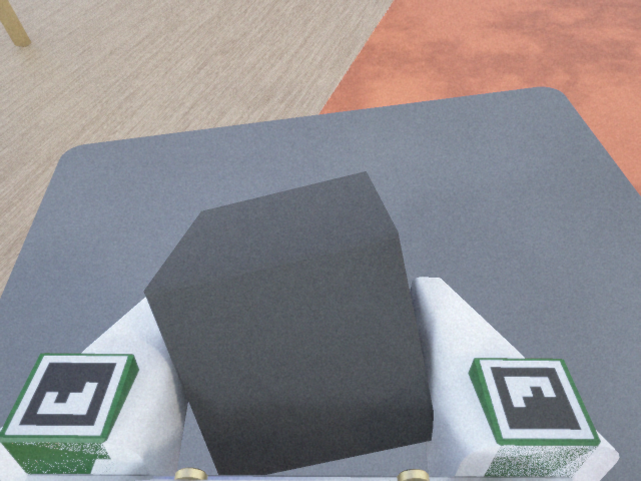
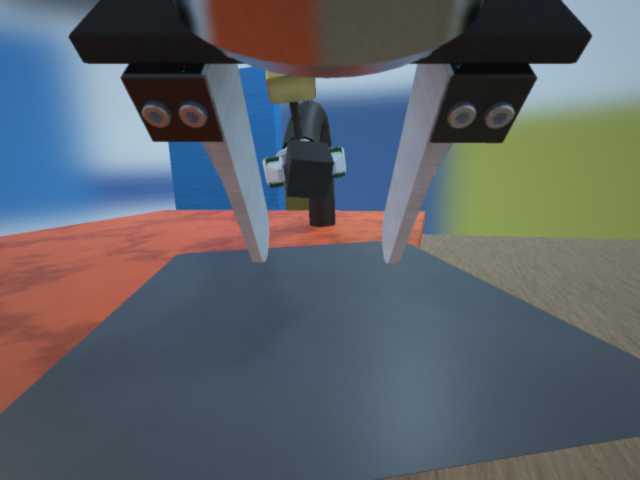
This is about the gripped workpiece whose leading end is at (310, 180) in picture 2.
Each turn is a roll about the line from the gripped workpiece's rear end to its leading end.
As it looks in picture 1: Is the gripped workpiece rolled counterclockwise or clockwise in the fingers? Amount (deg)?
Counterclockwise, 15 degrees

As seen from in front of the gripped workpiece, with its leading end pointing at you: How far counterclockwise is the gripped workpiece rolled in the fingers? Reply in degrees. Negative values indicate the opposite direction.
-15

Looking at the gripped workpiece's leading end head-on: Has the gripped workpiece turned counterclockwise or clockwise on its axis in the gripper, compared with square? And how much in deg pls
Clockwise, 15 degrees
